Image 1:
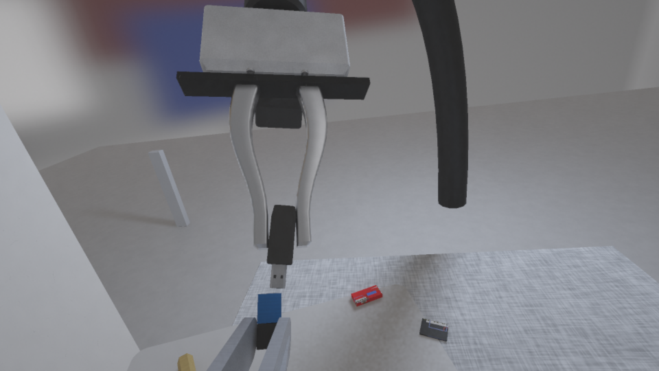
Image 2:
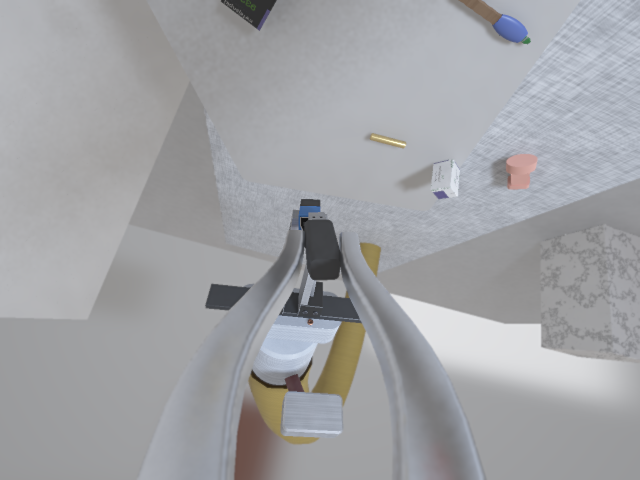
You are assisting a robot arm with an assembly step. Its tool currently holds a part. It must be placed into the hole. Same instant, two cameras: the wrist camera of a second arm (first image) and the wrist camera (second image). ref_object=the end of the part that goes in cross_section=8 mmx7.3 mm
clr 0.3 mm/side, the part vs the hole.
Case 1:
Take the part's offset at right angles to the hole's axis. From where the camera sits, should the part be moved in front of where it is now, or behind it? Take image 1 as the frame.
in front
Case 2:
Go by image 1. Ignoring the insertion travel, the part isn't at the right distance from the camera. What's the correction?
Bring it closer to the camera.
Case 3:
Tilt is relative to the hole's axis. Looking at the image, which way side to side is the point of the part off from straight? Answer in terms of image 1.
Left
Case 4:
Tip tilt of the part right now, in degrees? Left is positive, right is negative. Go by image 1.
+5°
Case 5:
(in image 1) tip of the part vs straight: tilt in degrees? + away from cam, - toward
+3°
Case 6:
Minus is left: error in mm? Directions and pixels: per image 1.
3.7 mm
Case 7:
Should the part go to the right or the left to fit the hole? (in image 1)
It should go to the left.
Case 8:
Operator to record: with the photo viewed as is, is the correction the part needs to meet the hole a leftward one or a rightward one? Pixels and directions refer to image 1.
Leftward
